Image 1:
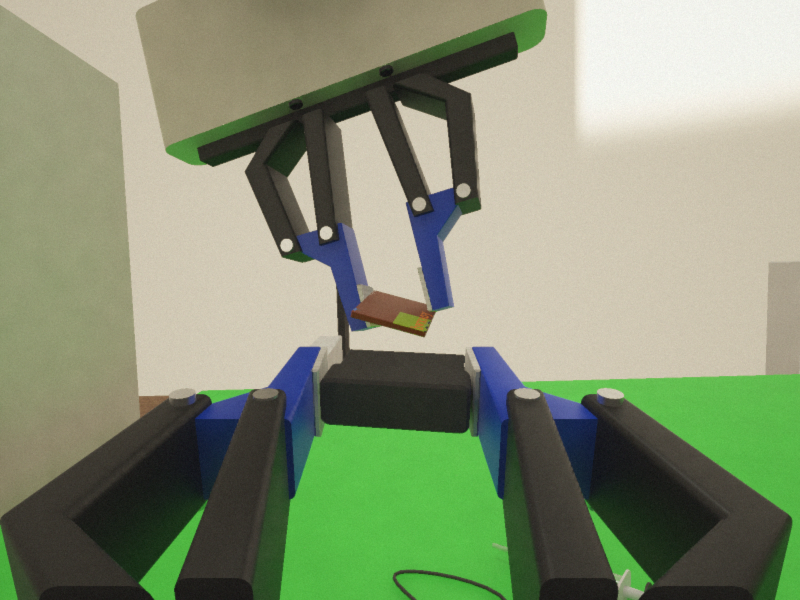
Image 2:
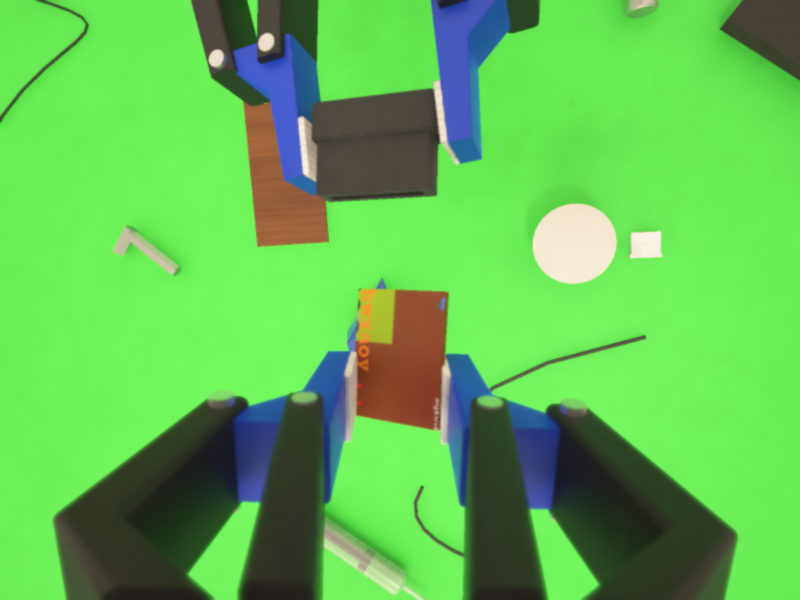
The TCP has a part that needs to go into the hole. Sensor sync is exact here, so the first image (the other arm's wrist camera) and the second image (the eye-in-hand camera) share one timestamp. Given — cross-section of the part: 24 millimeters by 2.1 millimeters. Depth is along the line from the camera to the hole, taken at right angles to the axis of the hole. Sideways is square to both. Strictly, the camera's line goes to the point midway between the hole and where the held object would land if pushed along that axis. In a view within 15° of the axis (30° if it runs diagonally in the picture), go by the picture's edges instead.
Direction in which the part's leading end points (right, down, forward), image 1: [-0.18, 0.24, -0.95]
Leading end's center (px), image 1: [387, 324]
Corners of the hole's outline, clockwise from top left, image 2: [328, 197], [422, 191], [425, 194], [333, 200]
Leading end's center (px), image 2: [402, 289]
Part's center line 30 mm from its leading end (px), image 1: [404, 302]
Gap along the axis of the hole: 24.4 mm
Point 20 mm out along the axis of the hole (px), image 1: [414, 341]
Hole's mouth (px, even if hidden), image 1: [406, 366]
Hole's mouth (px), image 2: [376, 195]
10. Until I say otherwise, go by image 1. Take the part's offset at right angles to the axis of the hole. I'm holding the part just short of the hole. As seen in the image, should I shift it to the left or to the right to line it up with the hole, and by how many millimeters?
To the right, 9.4 mm
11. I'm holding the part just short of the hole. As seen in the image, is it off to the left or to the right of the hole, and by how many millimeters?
To the left, 9.4 mm
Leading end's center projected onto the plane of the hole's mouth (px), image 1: [373, 351]
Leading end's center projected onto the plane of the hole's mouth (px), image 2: [404, 190]
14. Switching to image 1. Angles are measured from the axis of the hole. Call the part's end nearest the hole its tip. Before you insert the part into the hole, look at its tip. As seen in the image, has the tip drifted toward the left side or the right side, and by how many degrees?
The left side, 3 degrees
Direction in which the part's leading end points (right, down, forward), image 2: [0.06, -1.00, 0.01]
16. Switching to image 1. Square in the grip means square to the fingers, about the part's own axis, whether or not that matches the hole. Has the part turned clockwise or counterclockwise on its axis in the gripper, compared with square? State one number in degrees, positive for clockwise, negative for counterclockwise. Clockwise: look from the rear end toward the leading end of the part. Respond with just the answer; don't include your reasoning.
-30
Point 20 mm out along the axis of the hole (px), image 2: [374, 273]
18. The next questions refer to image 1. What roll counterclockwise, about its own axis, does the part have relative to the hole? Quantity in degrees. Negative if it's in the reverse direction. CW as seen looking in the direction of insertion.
13
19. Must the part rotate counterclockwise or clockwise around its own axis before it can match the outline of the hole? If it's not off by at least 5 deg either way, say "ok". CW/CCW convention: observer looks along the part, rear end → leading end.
Clockwise
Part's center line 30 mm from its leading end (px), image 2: [394, 413]
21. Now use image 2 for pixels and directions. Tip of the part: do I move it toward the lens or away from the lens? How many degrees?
Away from the lens, 2°
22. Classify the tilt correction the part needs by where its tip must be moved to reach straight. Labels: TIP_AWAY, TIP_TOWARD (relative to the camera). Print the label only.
TIP_AWAY
